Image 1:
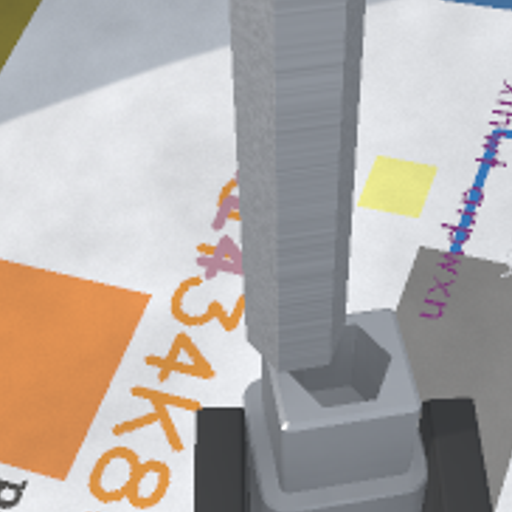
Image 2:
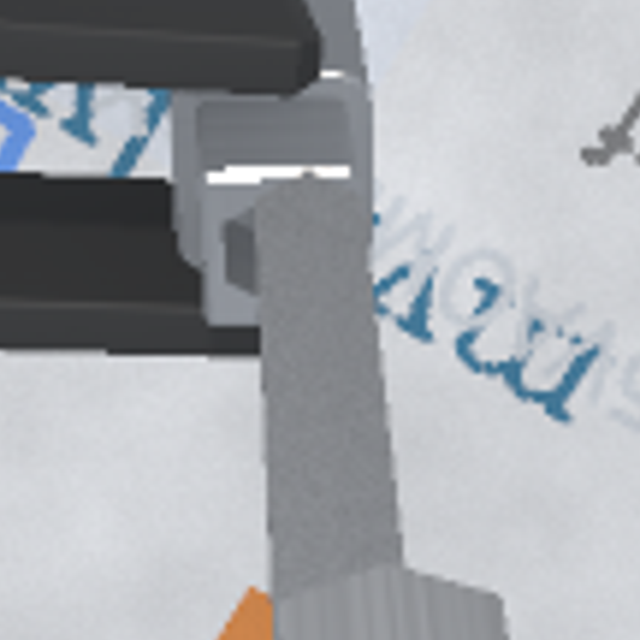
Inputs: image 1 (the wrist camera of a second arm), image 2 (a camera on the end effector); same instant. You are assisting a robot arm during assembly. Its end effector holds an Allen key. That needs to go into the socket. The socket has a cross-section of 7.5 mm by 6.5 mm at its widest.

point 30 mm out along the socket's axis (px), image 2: (310, 546)
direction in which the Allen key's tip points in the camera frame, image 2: [-0.09, -0.60, 0.79]
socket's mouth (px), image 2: (281, 251)
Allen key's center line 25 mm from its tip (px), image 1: (297, 79)
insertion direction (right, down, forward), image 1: [-0.06, 0.58, 0.81]
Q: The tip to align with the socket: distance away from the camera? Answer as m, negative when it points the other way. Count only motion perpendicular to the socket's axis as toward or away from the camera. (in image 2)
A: 0.0028
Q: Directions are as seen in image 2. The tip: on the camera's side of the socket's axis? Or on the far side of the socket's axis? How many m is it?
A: camera's side, 0.0028 m
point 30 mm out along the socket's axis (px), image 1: (367, 46)
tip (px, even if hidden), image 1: (296, 335)
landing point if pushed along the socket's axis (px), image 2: (307, 204)
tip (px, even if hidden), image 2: (309, 222)
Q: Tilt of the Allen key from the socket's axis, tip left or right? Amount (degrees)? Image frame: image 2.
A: right, 1.1°
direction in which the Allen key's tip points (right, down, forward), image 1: [-0.04, 0.56, 0.82]
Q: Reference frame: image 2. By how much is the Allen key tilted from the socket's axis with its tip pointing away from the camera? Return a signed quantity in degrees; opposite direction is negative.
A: 1.1
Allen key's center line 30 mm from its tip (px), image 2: (331, 510)
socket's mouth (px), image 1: (340, 364)
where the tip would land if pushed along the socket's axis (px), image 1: (295, 352)
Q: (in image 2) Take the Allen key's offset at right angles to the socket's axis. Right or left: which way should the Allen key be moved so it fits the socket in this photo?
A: left
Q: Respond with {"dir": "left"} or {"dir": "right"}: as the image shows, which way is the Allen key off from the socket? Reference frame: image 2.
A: {"dir": "right"}
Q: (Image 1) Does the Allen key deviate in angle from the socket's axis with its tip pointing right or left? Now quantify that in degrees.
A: right, 0.7°
